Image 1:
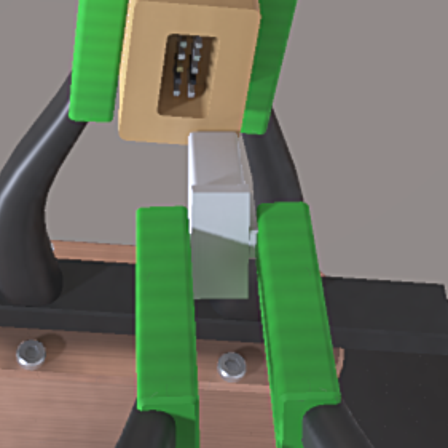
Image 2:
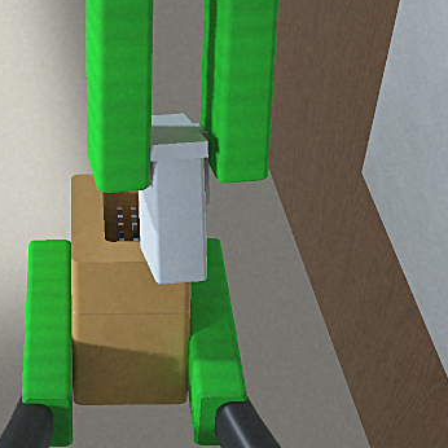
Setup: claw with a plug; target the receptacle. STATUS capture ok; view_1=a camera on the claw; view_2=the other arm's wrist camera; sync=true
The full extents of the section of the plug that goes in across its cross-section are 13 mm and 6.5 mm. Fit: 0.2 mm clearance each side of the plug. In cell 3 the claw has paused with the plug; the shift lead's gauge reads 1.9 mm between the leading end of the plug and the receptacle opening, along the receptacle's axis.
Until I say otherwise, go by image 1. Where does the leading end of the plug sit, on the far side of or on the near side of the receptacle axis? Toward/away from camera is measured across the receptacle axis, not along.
Far side
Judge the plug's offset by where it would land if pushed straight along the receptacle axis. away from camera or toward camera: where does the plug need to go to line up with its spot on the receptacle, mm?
toward camera, 15.3 mm
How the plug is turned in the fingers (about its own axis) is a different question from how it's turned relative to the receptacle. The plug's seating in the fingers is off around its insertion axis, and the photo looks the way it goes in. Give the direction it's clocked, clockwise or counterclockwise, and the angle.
clockwise, 2°
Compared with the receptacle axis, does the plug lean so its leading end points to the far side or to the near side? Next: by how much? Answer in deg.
14 degrees to the far side
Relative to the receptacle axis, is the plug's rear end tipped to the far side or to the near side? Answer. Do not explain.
Near side
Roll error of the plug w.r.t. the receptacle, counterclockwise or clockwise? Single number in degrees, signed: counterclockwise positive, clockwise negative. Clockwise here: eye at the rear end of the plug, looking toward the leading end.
6
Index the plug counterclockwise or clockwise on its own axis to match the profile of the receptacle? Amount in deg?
6 degrees clockwise
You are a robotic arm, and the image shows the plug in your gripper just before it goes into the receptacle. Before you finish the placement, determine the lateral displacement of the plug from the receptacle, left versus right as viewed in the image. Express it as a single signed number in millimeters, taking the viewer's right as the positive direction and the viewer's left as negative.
+2.4 mm
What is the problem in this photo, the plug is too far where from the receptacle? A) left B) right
B
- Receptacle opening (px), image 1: (187, 76)
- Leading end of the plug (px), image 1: (212, 175)
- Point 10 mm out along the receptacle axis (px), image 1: (190, 126)
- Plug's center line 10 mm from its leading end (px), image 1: (216, 212)
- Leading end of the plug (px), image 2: (172, 264)
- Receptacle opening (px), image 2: (127, 214)
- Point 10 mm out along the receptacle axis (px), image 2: (128, 152)
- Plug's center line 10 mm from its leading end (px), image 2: (170, 189)
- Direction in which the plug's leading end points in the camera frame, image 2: [0.04, 0.99, 0.12]
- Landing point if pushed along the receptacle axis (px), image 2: (172, 276)
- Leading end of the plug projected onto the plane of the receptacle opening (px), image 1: (212, 165)
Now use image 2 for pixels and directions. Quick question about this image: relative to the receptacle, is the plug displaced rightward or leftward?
It's displaced rightward.
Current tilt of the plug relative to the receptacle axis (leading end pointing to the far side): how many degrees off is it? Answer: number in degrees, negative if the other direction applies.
-13
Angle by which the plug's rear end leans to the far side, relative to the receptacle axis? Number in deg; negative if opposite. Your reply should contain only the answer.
13
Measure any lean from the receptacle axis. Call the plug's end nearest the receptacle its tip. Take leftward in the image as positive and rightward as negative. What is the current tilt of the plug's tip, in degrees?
-3°
